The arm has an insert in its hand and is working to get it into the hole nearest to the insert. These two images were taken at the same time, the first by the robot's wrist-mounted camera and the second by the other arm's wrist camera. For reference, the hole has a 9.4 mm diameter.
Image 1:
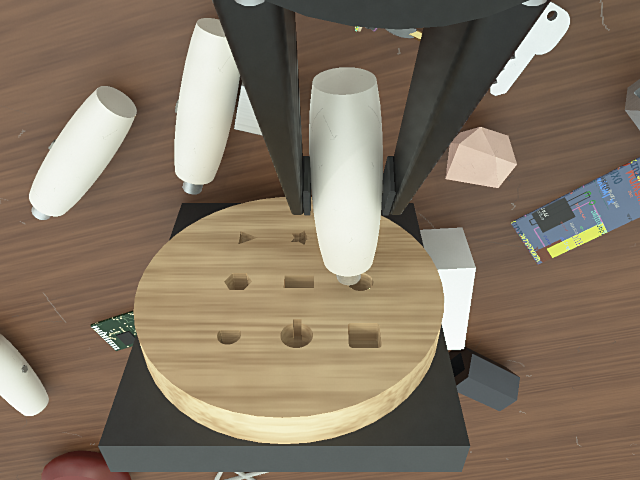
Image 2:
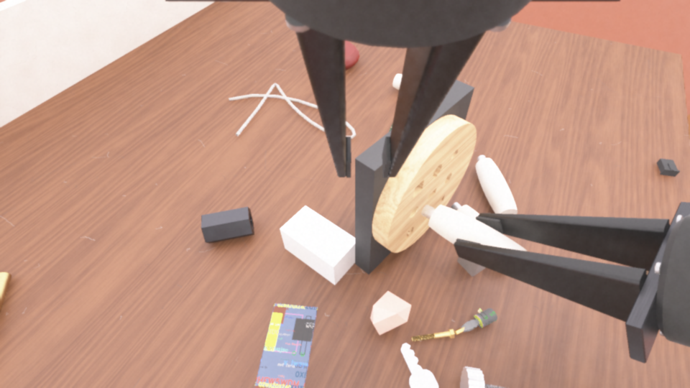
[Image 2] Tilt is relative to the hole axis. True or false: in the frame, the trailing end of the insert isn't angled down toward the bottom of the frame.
True
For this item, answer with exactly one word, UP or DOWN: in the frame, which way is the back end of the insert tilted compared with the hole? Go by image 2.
UP
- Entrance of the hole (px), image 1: x=359, y=281
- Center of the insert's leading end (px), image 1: x=348, y=277
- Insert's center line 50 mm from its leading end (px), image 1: x=346, y=162
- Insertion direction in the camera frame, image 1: [0.00, 0.77, 0.63]
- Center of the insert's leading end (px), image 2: x=424, y=209
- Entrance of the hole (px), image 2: x=414, y=212
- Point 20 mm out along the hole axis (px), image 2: x=436, y=226
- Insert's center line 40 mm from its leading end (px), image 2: x=473, y=237
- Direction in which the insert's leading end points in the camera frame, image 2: [-0.77, -0.46, 0.44]
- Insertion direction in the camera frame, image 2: [-0.74, -0.51, 0.45]
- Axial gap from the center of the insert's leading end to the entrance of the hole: 5.5 mm
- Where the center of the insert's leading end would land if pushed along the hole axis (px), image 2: x=418, y=205
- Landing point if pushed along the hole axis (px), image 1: x=348, y=287
